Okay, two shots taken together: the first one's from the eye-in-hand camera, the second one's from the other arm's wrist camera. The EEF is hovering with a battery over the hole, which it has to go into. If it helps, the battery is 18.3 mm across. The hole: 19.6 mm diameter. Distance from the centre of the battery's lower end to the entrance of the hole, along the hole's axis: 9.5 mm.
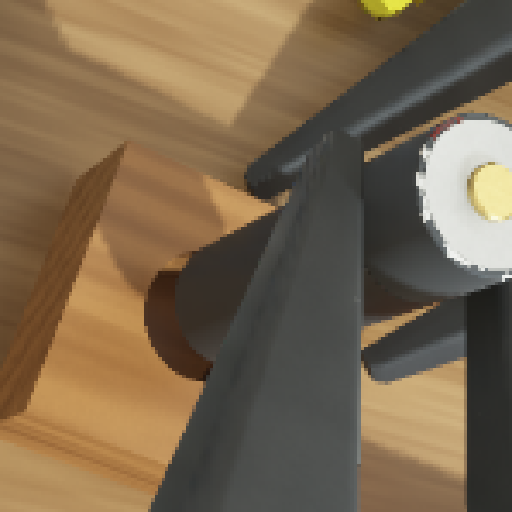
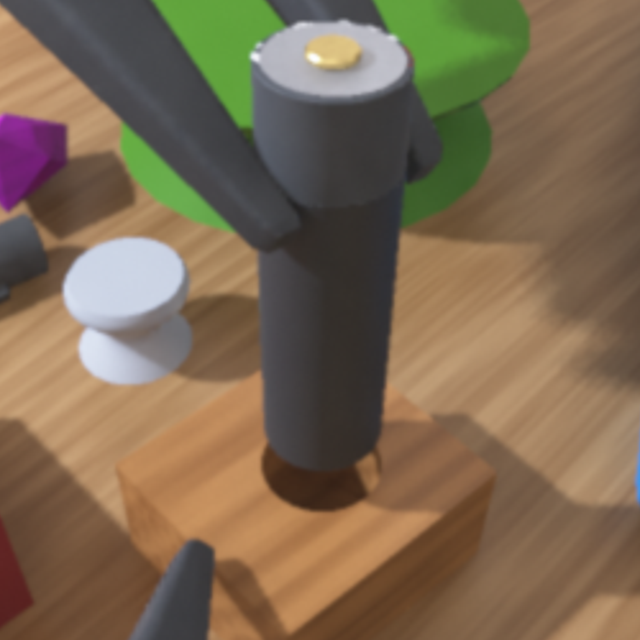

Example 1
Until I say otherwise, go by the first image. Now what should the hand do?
It's lined up and straight, so guide it straight in.
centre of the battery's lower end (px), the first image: x=233, y=303
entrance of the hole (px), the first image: x=206, y=315
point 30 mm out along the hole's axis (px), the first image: x=298, y=275
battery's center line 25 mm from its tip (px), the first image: x=314, y=268
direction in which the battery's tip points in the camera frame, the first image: [-0.52, 0.32, 0.79]
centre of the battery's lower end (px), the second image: x=322, y=425
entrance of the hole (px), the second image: x=321, y=462
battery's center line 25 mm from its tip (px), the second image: x=326, y=309
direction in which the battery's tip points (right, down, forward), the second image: [-0.01, 0.57, 0.82]
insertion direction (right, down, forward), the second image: [-0.01, 0.57, 0.82]
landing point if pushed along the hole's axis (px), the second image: x=321, y=462
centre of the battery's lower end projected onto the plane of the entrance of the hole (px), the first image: x=206, y=315
